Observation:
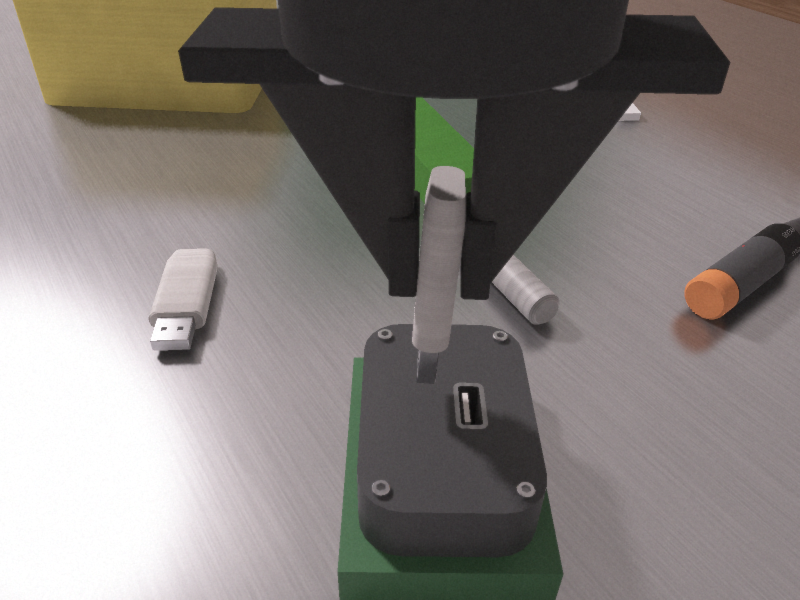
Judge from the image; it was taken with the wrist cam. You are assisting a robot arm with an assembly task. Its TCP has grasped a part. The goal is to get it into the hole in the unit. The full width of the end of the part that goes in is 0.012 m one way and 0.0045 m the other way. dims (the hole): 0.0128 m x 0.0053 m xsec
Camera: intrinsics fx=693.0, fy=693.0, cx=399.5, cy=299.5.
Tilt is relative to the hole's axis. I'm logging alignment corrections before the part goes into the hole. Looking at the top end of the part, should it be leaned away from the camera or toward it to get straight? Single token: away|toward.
toward
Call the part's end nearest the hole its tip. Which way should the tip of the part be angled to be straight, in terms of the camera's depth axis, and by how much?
Away from the camera, 3°
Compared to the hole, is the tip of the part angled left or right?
Left.
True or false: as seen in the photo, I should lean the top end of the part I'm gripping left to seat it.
True
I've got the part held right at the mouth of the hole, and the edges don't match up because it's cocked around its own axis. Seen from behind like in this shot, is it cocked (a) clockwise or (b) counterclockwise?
a
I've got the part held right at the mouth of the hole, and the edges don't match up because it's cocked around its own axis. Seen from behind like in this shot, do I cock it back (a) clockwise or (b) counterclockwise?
b
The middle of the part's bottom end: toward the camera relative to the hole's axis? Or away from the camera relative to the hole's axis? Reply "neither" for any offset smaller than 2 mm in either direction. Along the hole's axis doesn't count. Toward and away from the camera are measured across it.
away
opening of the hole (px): (470, 405)
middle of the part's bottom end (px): (426, 367)
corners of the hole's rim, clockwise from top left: (457, 386), (478, 386), (483, 425), (461, 424)
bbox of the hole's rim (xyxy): [457, 386, 483, 425]
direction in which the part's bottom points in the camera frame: [-0.06, 0.80, 0.59]
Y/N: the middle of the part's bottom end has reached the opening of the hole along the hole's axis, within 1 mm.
no
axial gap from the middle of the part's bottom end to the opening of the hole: 0.0085 m
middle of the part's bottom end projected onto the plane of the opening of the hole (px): (424, 391)
